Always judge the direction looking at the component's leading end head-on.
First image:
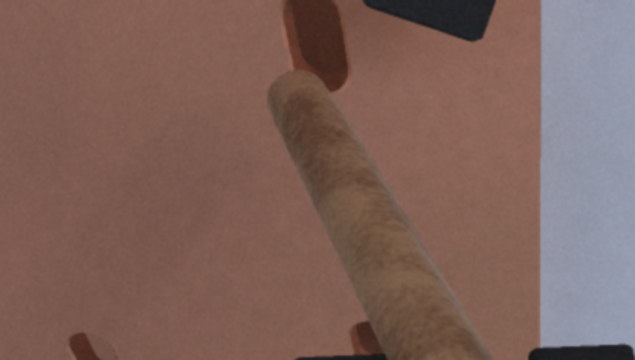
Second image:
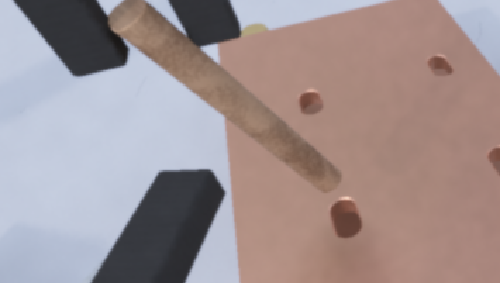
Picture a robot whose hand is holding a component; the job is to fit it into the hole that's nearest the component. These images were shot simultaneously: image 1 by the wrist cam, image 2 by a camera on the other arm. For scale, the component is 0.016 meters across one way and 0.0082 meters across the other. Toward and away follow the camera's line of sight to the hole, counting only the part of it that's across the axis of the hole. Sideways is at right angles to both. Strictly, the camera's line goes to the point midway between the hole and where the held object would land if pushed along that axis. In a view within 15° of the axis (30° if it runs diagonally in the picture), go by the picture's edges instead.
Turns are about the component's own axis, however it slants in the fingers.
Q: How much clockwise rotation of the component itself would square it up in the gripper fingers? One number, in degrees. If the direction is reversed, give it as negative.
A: -23
